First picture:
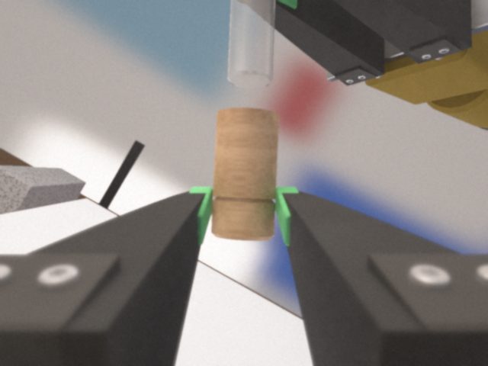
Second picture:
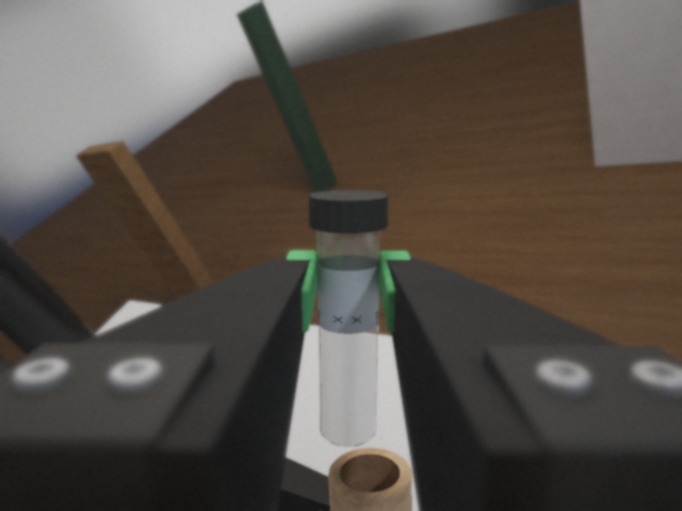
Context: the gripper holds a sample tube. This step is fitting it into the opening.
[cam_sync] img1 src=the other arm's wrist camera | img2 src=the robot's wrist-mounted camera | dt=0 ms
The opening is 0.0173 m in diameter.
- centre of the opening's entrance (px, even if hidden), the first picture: (248, 115)
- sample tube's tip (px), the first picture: (250, 81)
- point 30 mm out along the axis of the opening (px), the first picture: (251, 37)
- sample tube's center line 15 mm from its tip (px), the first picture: (251, 41)
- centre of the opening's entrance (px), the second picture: (369, 472)
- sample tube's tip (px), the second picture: (348, 431)
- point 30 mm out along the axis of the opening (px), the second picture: (365, 375)
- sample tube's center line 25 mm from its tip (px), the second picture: (348, 351)
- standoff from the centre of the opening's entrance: 10.6 mm
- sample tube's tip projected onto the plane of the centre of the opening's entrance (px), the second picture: (349, 463)
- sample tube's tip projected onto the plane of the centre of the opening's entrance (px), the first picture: (248, 110)
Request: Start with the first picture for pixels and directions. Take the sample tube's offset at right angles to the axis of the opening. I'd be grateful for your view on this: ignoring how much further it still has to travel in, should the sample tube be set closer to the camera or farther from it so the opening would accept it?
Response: farther
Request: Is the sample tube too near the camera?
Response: Yes
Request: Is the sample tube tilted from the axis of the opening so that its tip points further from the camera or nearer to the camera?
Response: nearer
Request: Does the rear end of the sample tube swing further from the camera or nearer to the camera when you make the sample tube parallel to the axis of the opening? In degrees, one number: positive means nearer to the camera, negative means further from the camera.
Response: 3
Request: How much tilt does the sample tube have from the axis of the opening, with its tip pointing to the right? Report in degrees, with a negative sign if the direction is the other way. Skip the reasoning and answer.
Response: 1
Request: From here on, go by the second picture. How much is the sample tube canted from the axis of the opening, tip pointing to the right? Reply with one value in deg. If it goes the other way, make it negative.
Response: -3
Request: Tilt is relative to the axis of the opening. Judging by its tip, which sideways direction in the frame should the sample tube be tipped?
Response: Right
